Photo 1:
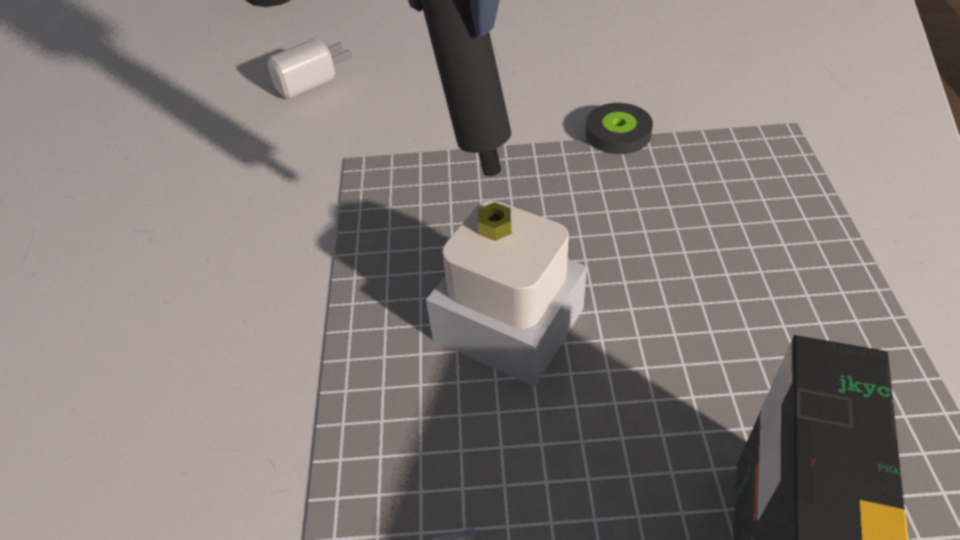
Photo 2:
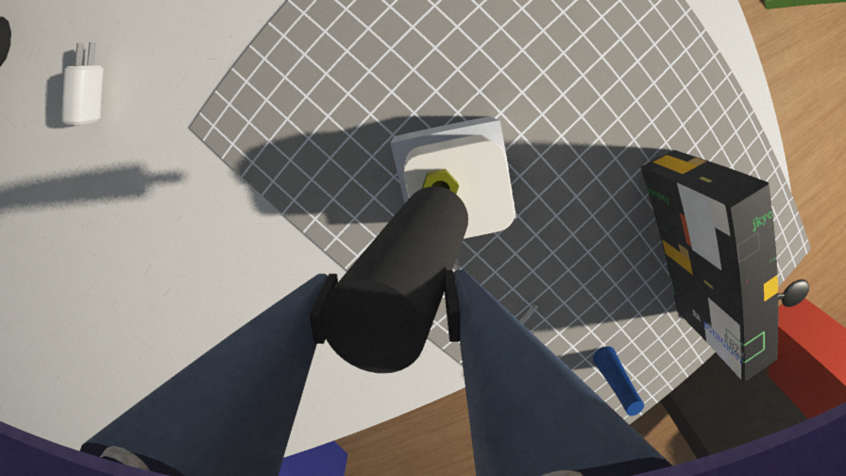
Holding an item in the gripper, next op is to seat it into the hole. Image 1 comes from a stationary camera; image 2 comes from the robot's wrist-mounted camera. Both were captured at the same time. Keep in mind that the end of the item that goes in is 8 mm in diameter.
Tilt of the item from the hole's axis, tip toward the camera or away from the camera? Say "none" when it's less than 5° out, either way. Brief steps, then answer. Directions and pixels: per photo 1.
Tip at (492, 171)
50 mm back along its center line: (465, 59)
If it were straight, that would be at (486, 65)
The difference has a component of 10.5 px away from the camera
At about 1.53 px/mm, that's 10.5 / 1.53 = 6.9 mm
Its rear end leans asin(6.9 / 50) = 8° that way, so its tip points toward the camera
Final answer: Toward

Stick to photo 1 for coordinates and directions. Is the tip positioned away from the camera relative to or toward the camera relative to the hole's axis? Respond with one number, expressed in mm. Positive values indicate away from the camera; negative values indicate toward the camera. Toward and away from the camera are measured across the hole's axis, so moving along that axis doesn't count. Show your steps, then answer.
Photo 1: tip at (492, 171), hole at (494, 214)
Photo 2: tip at (443, 205), hole at (440, 190)
Let g be the gap along the axis, d the offset away from photo 1's camera, and s the offset to the right in photo 1
s ≈ 0.1 mm
In photo 1 it looks 17.8 mm out along the axis: 0.72 g + 0.69 d = 17.8
In photo 2 it looks 5.8 mm out along the axis: 0.24 g - 0.81 d - 0.53 s = 5.8
Solving: g = 24.6 mm, d = 0.1 mm
Final answer: 0.1

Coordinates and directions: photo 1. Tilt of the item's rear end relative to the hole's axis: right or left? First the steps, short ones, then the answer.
Tip at (492, 171)
50 mm back along its center line: (465, 59)
If it were straight, that would be at (486, 65)
The difference has a component of 20.8 px left
At about 2.74 px/mm, that's 20.8 / 2.74 = 7.6 mm
Its rear end leans asin(7.6 / 50) = 9° that way, so its tip points right
Final answer: Left
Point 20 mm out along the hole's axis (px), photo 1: (492, 180)
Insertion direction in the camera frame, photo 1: [0.05, 0.66, 0.75]
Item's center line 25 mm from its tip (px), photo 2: (430, 226)
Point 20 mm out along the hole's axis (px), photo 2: (442, 202)
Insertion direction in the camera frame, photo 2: [0.00, -0.34, 0.94]
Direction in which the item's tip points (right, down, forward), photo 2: [0.20, -0.34, 0.92]
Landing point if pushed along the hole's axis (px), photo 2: (440, 189)
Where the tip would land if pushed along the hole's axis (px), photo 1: (494, 214)
